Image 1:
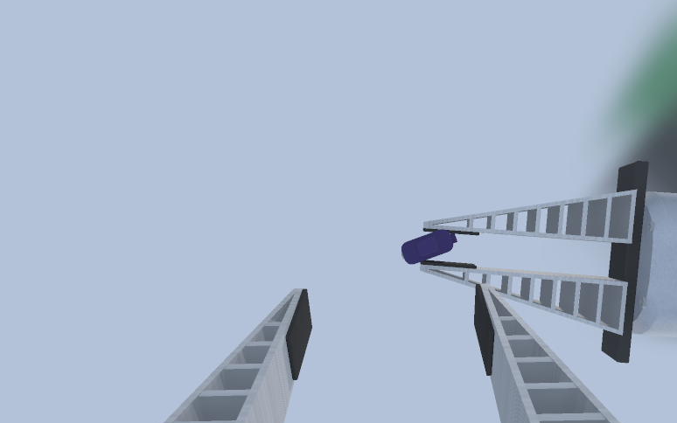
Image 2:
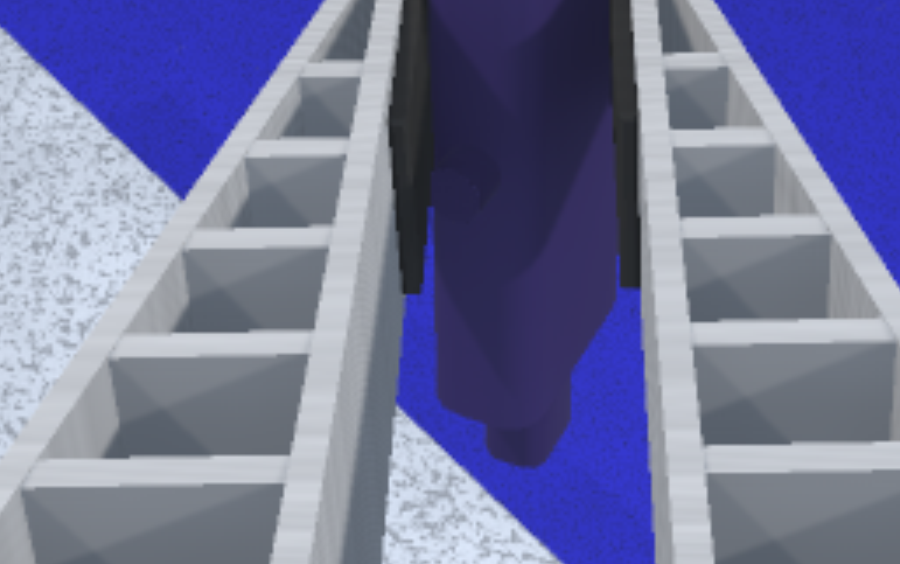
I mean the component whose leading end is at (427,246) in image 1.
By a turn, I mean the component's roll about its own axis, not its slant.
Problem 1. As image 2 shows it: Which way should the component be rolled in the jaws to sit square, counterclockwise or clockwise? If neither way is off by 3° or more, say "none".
counterclockwise
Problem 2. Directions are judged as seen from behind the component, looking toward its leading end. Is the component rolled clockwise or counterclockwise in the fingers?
clockwise
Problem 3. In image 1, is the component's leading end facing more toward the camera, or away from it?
toward
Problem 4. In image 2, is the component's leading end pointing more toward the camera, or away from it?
away
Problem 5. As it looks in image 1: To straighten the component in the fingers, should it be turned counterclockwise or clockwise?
clockwise
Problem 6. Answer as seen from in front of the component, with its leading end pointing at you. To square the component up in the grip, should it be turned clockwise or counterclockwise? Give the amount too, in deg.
clockwise, 24°
